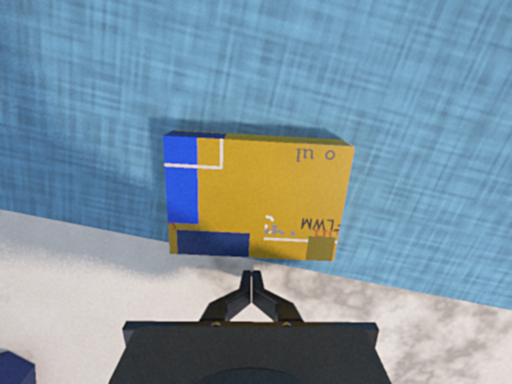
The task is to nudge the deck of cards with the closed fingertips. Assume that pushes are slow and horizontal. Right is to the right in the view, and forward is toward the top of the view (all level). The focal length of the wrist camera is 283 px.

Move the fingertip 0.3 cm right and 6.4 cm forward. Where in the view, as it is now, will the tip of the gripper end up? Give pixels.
[255, 186]

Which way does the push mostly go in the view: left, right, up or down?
up

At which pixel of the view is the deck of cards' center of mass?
[255, 197]

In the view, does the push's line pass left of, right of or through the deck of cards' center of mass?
Through it

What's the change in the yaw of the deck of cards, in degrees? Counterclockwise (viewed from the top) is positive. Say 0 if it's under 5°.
0

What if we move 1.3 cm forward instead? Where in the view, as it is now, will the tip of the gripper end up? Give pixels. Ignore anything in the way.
[251, 261]
